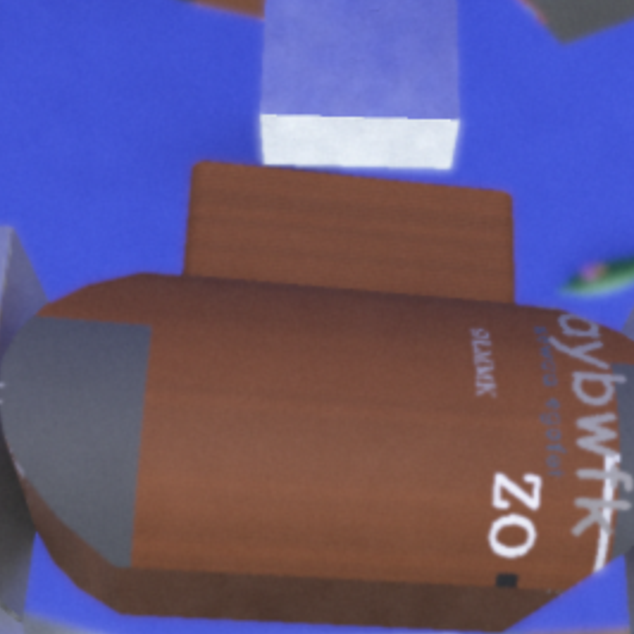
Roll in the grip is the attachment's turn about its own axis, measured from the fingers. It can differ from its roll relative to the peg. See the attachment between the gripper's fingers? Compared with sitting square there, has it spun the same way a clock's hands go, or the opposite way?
It has spun the same way as a clock's hands, by 7°.
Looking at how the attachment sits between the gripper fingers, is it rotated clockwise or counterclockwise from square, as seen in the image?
Clockwise
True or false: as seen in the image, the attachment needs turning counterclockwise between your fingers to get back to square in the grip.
True
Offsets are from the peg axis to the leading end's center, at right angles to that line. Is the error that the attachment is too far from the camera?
No
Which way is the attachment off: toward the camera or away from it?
Toward the camera, 5 mm.
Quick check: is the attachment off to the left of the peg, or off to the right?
It's off to the left.
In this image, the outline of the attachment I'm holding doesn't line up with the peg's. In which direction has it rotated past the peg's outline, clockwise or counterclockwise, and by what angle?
Clockwise, 7°.
